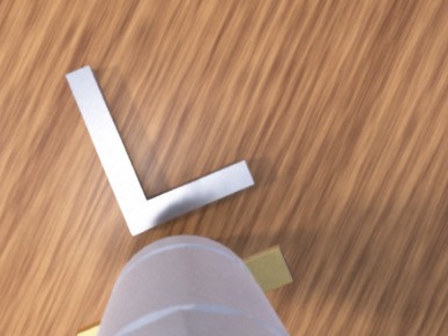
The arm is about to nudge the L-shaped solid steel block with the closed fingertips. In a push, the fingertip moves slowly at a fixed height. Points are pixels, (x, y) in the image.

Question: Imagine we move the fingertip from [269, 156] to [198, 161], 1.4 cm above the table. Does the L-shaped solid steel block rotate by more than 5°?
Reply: No.
